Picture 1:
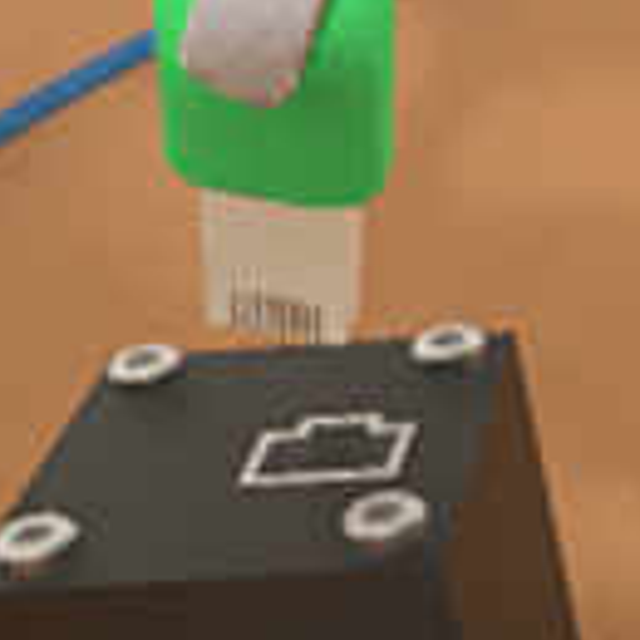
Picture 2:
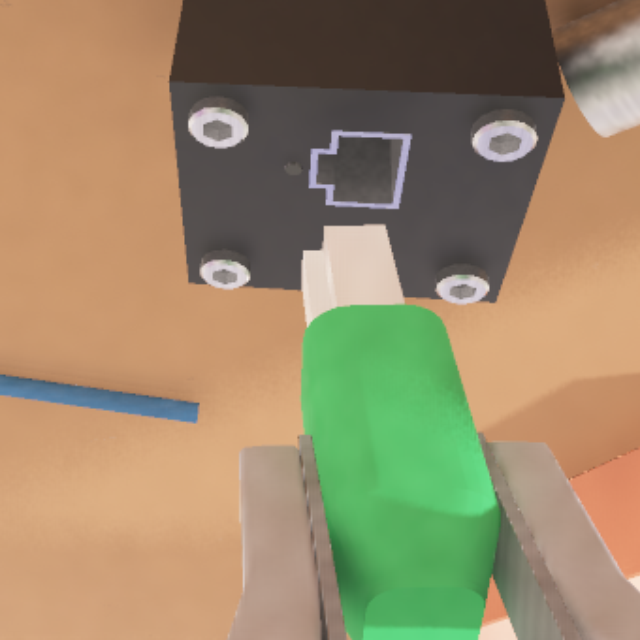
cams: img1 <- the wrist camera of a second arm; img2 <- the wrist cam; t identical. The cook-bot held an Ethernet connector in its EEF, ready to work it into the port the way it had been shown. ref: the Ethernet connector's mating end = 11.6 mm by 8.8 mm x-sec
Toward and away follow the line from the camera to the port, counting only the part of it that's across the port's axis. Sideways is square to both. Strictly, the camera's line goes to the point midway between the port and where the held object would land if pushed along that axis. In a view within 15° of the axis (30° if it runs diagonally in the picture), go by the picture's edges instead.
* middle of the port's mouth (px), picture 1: (328, 453)
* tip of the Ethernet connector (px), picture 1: (285, 315)
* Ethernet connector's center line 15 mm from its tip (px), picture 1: (281, 161)
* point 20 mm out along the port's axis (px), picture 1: (268, 248)
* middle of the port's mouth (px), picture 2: (366, 171)
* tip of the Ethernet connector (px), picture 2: (351, 265)
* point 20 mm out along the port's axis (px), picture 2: (368, 316)
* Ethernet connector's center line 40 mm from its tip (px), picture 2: (417, 607)
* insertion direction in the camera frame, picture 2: [0.11, -0.74, 0.66]
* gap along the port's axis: 13.0 mm
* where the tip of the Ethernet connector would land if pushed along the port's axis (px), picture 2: (351, 174)
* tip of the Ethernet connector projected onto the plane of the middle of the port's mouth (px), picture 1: (323, 444)

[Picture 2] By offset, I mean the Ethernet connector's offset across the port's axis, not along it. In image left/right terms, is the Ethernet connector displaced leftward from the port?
Yes

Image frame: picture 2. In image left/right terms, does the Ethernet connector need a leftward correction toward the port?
No

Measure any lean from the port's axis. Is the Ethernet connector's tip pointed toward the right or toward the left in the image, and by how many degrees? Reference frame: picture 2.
Toward the left, 7°

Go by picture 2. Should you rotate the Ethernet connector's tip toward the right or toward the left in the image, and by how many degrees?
Toward the right, 7°

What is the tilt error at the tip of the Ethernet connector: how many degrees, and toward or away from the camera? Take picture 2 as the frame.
15° away from the camera

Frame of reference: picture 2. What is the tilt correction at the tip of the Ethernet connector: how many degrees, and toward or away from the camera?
15° toward the camera

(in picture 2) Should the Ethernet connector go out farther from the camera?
No
